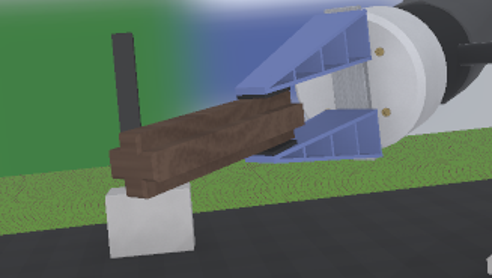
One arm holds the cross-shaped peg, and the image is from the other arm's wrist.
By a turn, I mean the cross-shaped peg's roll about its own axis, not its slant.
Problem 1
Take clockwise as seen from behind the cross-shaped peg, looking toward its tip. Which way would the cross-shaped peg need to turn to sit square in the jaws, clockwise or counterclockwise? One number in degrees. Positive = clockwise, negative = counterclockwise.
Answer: 0
